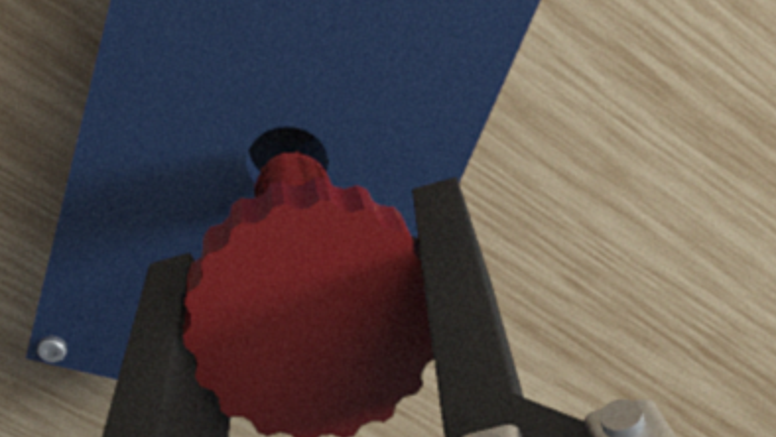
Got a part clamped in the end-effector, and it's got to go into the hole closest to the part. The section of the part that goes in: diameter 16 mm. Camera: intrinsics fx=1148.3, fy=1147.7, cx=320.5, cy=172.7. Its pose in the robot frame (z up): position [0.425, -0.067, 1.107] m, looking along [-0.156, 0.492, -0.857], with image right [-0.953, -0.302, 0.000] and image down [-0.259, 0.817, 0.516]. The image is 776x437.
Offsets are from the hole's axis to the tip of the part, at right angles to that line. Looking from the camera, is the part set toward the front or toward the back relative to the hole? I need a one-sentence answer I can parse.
It is set toward the back.
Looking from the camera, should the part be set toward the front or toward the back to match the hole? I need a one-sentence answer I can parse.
It should be set toward the front.
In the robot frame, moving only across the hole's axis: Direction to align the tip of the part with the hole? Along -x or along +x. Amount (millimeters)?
+x, 1.5 mm
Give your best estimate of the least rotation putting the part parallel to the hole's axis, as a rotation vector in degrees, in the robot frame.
[-16, -1, 0]
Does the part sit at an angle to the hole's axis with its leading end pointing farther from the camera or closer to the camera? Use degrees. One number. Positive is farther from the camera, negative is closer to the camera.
16
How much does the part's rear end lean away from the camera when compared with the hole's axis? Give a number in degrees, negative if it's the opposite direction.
-16
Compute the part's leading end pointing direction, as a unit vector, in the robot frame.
[-0.01, 0.27, -0.96]
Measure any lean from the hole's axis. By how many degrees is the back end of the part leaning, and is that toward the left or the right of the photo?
3°, toward the right.
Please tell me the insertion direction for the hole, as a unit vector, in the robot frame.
[0.00, 0.00, -1.00]
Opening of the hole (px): [287, 162]
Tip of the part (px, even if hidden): [292, 189]
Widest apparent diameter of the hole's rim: 82 px
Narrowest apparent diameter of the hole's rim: 70 px
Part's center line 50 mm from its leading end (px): [306, 275]
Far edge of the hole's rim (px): [285, 197]
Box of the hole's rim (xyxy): [246, 126, 328, 197]
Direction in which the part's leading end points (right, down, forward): [-0.07, -0.27, 0.96]
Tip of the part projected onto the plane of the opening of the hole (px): [293, 167]
